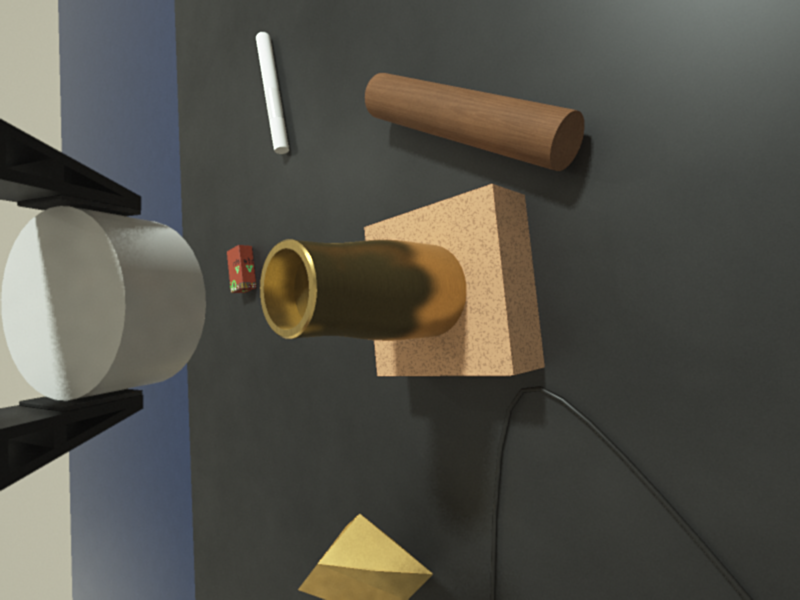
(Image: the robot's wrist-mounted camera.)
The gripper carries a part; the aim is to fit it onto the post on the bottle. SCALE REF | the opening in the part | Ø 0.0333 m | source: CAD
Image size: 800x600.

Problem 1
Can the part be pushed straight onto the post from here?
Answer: No. Swing the part's rear end 21° away from the viewer, pivoting on its leading end. Shift the part 0.0036 m toward the top of the picture and 0.0133 m away from the viewer. Then push it straight on.
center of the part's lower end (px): (145, 302)
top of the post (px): (285, 289)
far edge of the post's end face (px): (260, 289)
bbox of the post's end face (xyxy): [260, 241, 313, 336]
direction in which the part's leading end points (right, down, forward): [0.38, 0.00, 0.92]
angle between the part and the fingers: 0°
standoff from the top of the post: 0.0450 m
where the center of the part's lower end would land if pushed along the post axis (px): (309, 300)
